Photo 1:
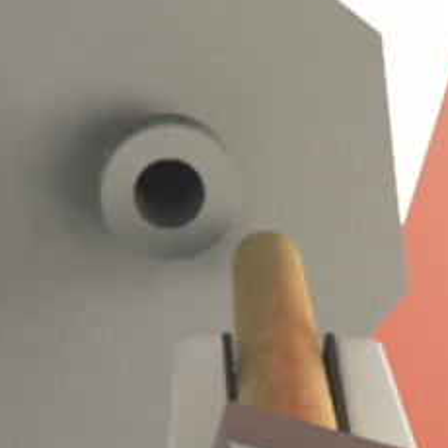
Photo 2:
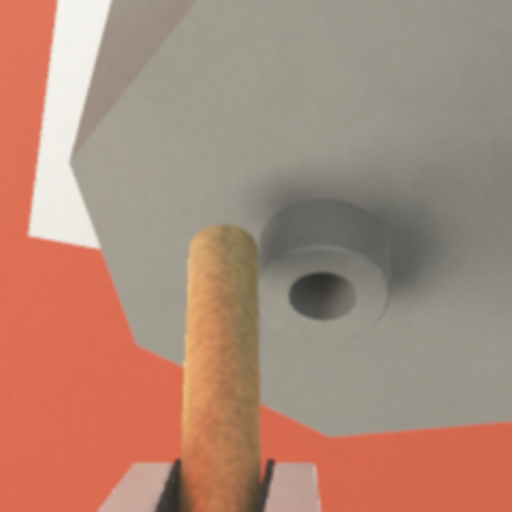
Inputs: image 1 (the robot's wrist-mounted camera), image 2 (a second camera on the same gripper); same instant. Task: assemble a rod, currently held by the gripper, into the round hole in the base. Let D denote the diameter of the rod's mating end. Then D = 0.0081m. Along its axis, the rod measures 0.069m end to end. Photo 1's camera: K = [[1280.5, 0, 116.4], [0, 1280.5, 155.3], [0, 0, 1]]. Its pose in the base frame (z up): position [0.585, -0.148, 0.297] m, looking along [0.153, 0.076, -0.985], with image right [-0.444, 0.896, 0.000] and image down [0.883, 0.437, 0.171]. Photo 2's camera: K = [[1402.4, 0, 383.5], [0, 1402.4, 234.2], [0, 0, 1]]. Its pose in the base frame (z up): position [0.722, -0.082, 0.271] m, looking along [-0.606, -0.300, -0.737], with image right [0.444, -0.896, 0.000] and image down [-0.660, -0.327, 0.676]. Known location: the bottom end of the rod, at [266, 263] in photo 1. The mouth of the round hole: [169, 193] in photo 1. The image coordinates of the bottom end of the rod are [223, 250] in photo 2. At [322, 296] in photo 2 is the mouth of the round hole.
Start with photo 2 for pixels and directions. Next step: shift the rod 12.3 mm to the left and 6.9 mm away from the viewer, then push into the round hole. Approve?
No. That move goes the wrong way. Tilt the rod's tail end 4° to the left and 3° away from the viewer, pivoting on its leading end. Shift the rod 12.3 mm to the right and 6.9 mm away from the viewer. Then slide it straight in.
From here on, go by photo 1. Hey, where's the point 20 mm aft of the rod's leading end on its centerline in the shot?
[272, 320]
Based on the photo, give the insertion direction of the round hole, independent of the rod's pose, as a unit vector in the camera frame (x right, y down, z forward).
[0.00, -0.17, 0.99]
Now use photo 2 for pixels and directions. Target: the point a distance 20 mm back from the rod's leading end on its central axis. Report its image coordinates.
[222, 371]
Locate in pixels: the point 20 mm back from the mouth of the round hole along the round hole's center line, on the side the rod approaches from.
[316, 422]
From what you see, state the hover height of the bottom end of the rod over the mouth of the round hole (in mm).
0.5
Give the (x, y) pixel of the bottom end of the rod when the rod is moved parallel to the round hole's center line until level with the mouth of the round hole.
[224, 247]
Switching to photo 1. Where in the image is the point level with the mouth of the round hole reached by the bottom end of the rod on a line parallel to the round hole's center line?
[265, 262]
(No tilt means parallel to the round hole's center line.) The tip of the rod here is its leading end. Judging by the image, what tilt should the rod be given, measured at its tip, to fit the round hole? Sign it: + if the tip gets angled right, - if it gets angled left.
-4°
